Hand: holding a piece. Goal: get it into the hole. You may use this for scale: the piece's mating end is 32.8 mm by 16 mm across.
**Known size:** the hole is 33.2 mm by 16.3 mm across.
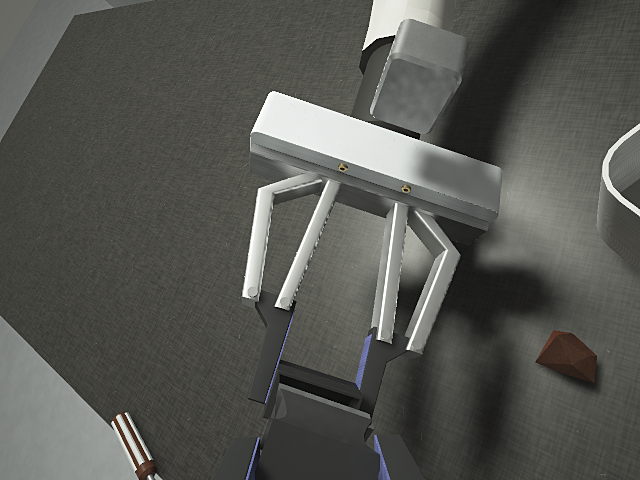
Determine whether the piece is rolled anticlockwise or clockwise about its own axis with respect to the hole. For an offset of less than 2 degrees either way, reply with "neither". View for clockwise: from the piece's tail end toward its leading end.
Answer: neither

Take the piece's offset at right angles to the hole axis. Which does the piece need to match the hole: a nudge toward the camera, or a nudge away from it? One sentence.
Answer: It needs a nudge away from the camera.

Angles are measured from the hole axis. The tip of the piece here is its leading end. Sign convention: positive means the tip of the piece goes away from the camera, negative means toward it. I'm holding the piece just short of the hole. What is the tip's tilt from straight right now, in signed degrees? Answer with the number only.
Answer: -5
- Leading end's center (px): (316, 418)
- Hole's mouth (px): (313, 407)
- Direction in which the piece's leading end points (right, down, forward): [-0.01, 0.00, 1.00]
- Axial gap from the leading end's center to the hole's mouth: 19 mm
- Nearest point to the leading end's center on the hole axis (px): (316, 424)
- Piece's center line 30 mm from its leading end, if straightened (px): (322, 455)
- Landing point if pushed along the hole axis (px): (314, 402)
